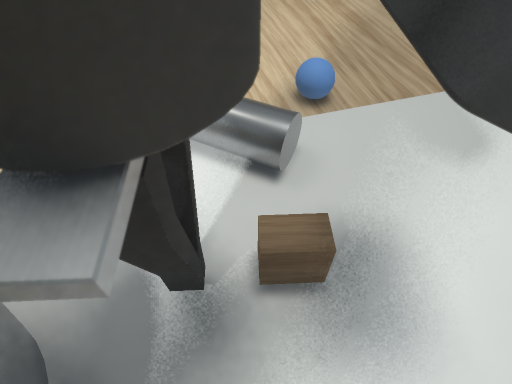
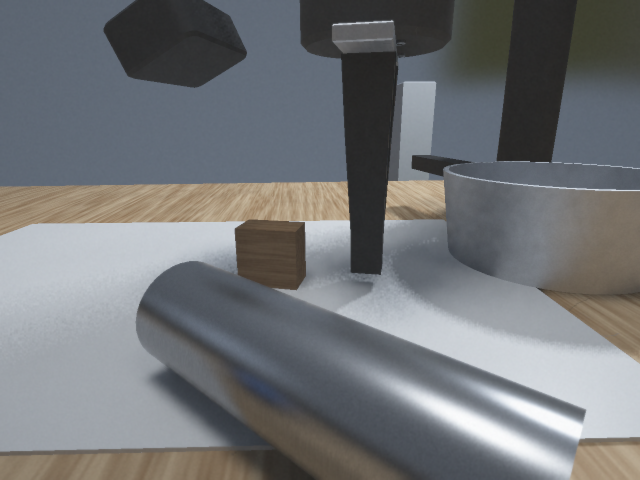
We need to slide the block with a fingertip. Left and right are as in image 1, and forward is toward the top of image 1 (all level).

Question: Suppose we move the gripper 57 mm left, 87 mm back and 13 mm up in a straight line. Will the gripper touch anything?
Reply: Yes
